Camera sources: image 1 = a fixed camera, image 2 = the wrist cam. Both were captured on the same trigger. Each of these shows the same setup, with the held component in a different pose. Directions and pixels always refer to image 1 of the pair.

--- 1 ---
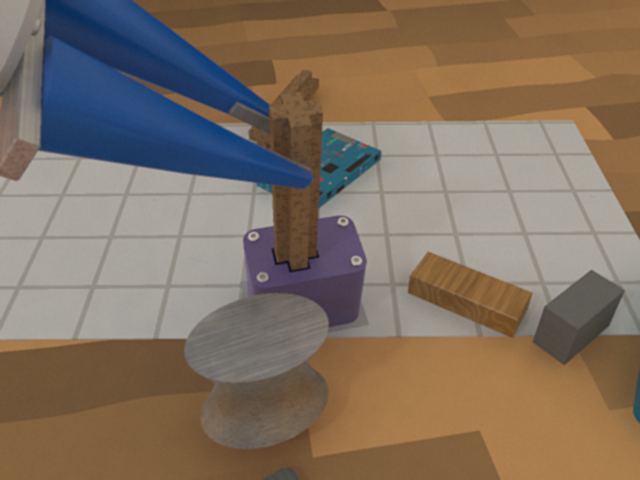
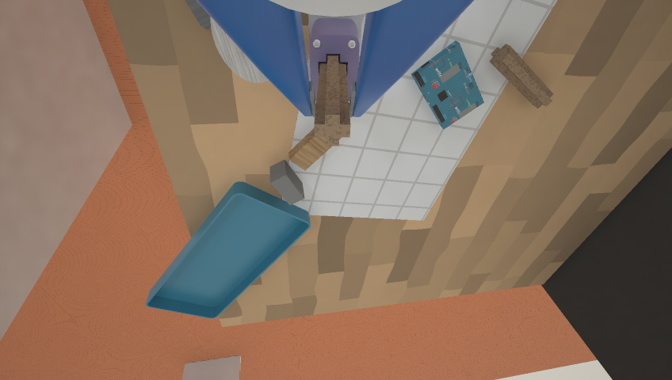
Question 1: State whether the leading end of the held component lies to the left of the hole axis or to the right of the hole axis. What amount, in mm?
0 mm
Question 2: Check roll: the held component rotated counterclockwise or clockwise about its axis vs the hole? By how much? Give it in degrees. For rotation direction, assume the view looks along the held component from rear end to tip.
0.0°
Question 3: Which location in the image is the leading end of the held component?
(295, 252)
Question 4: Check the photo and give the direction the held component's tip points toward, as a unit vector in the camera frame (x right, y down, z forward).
[-0.03, 0.62, 0.78]

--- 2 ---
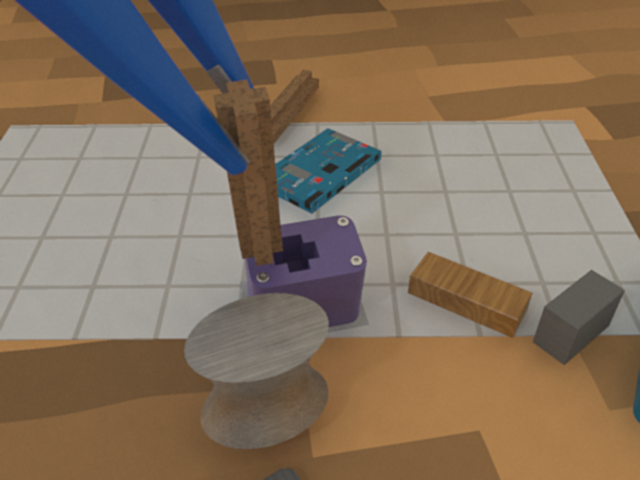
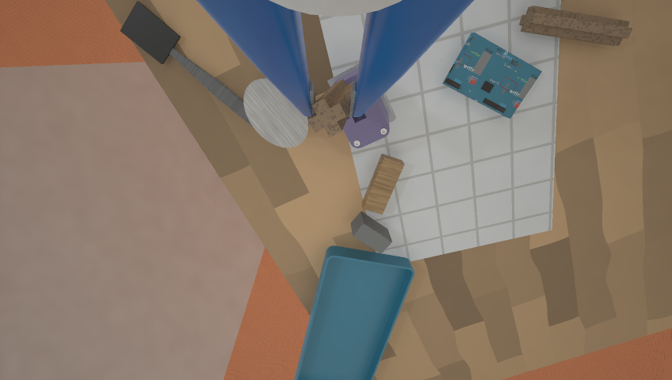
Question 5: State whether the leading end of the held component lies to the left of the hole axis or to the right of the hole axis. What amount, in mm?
Left, 16 mm
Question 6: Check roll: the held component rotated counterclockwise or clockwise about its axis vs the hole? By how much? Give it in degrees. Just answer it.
Counterclockwise, 1.2°
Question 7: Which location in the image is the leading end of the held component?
(261, 248)
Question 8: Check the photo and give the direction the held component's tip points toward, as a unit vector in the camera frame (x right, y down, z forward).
[0.01, 0.62, 0.78]

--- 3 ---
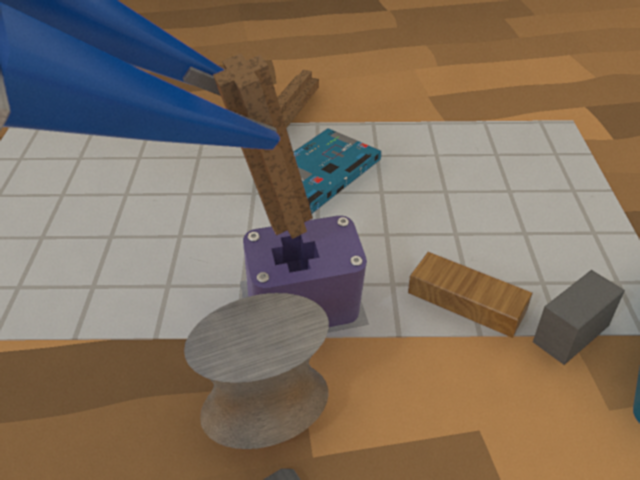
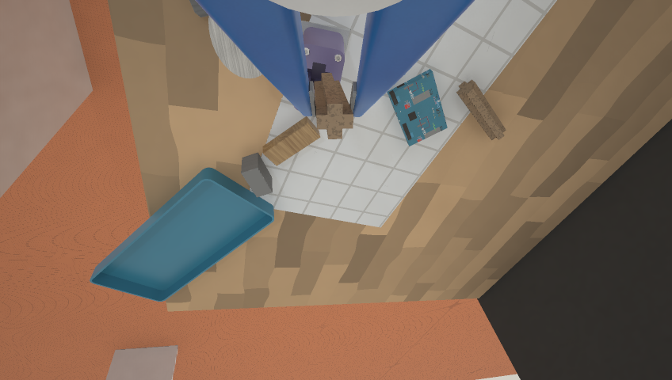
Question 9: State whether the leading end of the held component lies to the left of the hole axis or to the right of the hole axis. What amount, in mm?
Left, 2 mm
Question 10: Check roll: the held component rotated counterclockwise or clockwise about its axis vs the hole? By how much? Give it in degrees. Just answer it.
Counterclockwise, 11.0°
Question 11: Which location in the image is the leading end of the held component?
(291, 221)
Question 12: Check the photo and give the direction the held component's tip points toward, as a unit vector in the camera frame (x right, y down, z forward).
[0.18, 0.60, 0.78]

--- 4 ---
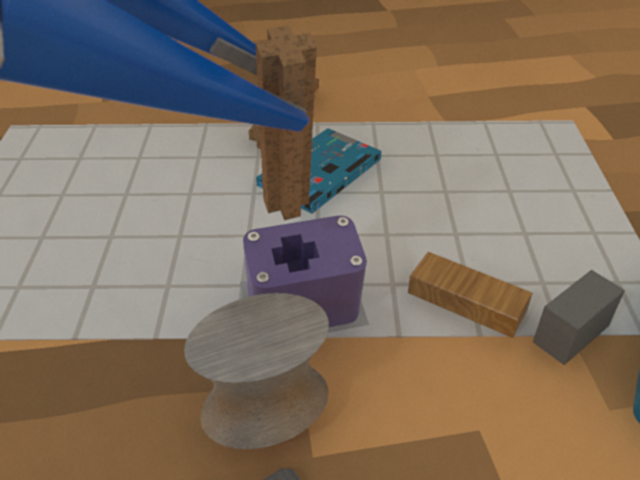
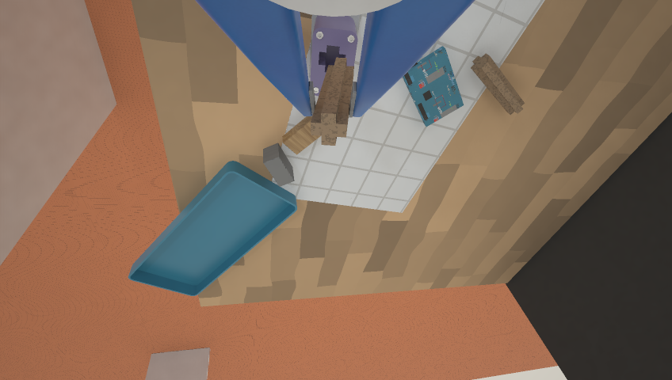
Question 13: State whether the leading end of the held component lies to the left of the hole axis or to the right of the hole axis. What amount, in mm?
Left, 4 mm
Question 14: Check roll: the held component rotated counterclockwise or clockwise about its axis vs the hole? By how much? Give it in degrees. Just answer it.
Counterclockwise, 5.3°
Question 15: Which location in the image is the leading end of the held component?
(286, 201)
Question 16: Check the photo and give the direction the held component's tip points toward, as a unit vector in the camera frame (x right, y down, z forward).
[-0.04, 0.54, 0.84]
